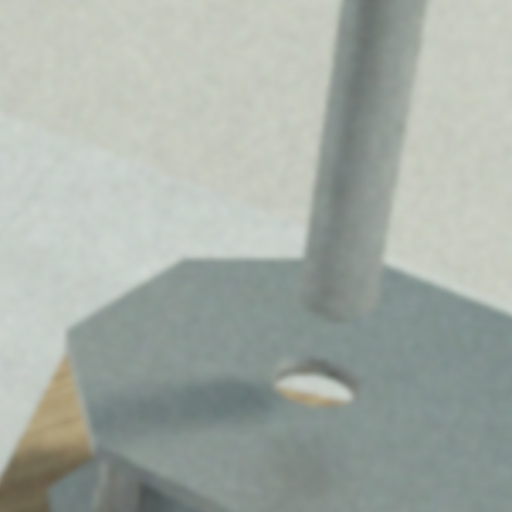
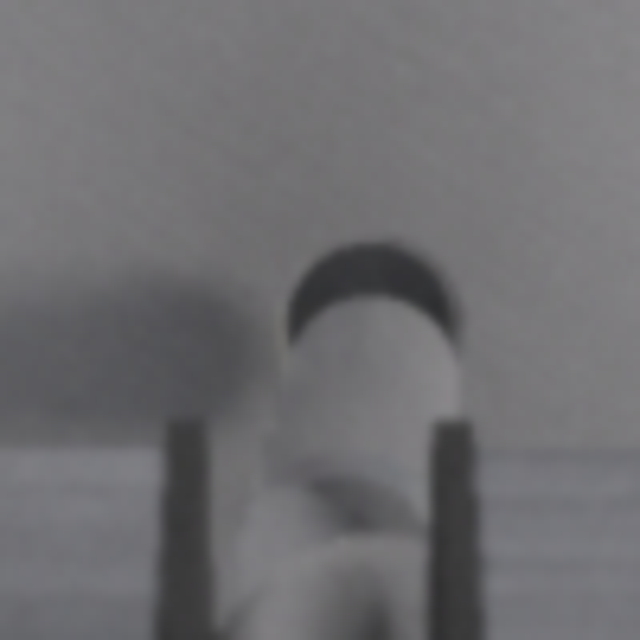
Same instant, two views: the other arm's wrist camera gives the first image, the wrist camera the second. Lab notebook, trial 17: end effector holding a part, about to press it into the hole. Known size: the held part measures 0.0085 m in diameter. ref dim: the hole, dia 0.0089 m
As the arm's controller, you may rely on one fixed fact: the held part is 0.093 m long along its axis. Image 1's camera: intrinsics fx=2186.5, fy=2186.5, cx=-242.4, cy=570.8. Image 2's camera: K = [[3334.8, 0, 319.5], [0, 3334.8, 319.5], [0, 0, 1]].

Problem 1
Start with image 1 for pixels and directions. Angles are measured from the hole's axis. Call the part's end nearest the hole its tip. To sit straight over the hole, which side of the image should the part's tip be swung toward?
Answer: Left

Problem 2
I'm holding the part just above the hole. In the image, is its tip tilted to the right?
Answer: Yes

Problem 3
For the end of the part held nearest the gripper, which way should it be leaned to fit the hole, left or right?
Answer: right

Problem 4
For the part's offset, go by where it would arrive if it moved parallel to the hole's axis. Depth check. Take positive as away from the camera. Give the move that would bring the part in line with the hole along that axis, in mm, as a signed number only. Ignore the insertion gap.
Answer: +0.8

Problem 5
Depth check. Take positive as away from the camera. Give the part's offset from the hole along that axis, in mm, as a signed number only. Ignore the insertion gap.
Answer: -0.8
